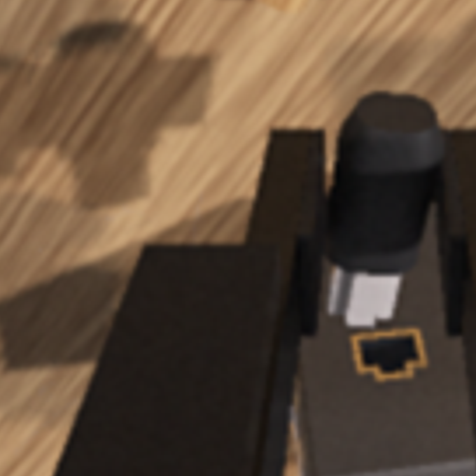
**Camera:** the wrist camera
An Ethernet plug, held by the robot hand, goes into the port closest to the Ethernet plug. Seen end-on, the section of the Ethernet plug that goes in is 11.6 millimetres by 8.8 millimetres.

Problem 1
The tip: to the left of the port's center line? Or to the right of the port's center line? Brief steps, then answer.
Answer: Tip at [359, 303], port at [388, 350]
Gap along the axis ≈ 21.0 mm
Pushed straight in, it lands at [355, 367]
Its miss has a component of 31.9 px left
Scale that way ≈ 4.86 px/mm
Offset = 31.9 / 4.86 = 6.6 mm
Answer: Left
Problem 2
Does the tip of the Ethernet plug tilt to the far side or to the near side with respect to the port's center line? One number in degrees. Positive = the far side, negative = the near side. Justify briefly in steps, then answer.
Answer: If it were straight, the Ethernet plug would be seen about 38° from end-on
It's seen about 40° from end-on
Its back end leans 40 - 38 = 2° to the far side, so its tip points to the near side
Answer: -2
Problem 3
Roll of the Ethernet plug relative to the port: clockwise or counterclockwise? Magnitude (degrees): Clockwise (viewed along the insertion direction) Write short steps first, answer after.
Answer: Across its tip, its midline runs from [329, 300] to [389, 305]
Matched to the port, that would run from [329, 304] to [389, 301]
So it's rolled about 9° clockwise
Answer: 9 deg clockwise
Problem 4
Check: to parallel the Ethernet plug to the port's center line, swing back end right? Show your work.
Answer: Tip at [359, 303]
30 mm back along its center line: [381, 190]
If it were straight, that would be at [367, 191]
The difference has a component of 14.3 px right
At about 5.93 px/mm, that's 14.3 / 5.93 = 2.4 mm
Its back end leans asin(2.4 / 30) = 5° that way, so its tip points left
Answer: No
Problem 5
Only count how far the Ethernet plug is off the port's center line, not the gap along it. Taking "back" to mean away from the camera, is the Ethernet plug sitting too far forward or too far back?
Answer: too far forward
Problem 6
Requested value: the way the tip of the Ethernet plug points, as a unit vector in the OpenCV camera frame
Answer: [-0.14, 0.72, 0.68]
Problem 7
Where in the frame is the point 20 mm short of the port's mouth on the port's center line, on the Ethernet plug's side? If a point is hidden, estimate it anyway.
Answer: [395, 289]
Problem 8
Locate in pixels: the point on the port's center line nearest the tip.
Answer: [395, 285]
